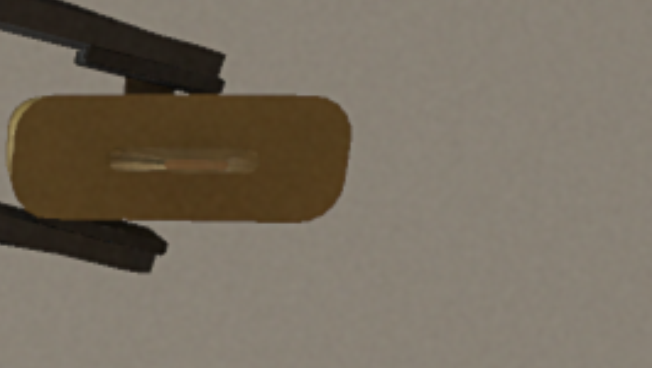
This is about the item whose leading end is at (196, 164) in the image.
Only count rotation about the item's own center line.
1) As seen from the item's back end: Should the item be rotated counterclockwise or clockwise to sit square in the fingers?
counterclockwise

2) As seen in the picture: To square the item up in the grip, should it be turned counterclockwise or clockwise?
clockwise

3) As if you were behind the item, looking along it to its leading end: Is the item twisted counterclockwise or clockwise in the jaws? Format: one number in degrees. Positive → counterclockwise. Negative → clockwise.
-14
